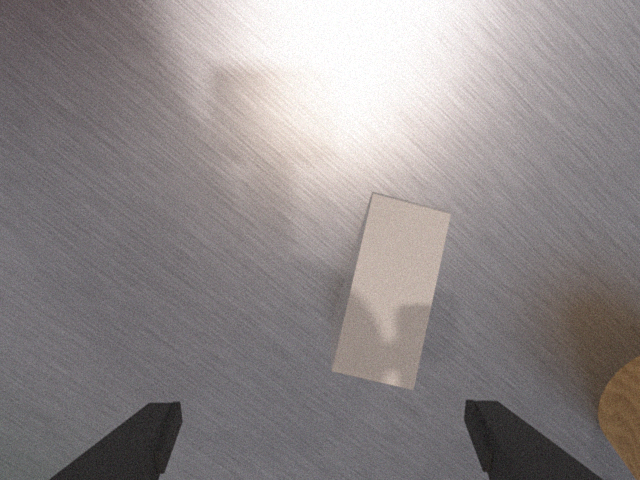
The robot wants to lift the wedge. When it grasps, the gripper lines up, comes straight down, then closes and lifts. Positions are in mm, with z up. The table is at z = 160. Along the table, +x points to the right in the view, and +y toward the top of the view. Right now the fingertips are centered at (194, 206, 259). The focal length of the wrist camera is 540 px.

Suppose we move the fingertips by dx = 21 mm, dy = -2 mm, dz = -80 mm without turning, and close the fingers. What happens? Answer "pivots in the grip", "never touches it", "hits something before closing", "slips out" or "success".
slips out

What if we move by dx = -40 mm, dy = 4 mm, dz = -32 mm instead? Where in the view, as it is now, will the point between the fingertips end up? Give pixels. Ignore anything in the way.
(187, 328)

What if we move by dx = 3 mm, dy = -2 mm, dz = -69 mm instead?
(330, 291)

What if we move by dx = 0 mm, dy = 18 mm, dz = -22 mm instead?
(322, 302)

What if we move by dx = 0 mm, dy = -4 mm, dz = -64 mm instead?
(322, 302)

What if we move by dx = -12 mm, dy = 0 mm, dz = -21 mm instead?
(279, 361)

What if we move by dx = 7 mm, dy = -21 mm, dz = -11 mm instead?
(346, 445)

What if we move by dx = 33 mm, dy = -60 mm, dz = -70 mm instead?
(403, 420)
